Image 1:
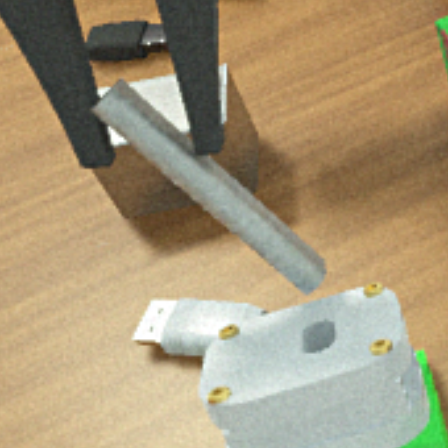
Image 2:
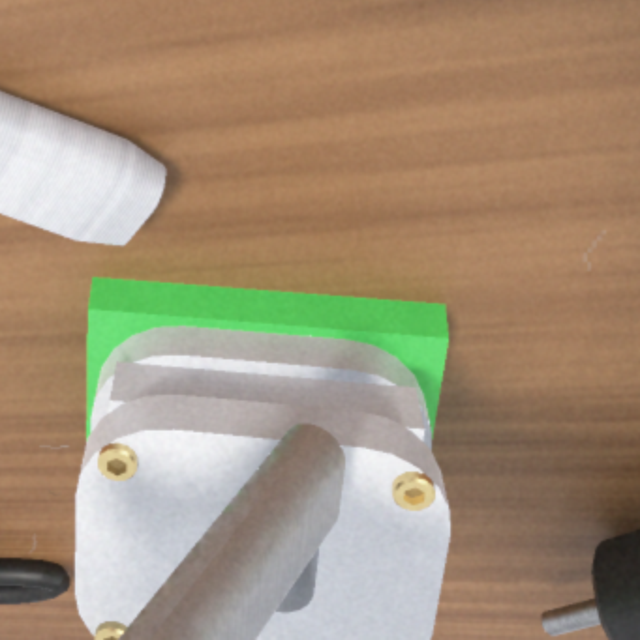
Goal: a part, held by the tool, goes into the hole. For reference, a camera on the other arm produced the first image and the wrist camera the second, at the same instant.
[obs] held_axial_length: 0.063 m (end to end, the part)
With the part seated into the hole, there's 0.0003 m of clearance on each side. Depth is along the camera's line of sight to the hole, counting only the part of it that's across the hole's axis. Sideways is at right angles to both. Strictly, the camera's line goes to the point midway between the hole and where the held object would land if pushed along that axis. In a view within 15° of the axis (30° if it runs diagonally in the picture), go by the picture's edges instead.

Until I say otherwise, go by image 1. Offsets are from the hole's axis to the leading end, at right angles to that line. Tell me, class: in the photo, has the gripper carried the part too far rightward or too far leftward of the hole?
It has carried it too far rightward.

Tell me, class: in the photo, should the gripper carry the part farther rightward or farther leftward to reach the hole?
It should carry it farther leftward.

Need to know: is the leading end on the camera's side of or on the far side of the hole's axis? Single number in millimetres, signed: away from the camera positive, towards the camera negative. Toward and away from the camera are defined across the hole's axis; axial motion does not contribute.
20.6

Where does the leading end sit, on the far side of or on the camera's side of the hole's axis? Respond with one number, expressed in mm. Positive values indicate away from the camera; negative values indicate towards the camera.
20.6

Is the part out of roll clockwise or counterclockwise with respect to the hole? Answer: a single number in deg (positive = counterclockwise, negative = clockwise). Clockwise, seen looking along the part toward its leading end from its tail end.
0
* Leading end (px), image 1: [315, 277]
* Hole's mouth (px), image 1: [318, 336]
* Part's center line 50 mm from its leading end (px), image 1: [154, 136]
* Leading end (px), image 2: [311, 476]
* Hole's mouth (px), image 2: [284, 568]
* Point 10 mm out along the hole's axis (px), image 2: [286, 628]
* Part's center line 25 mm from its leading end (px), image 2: [211, 611]
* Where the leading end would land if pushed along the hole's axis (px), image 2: [309, 443]
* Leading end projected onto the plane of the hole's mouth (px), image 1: [323, 298]
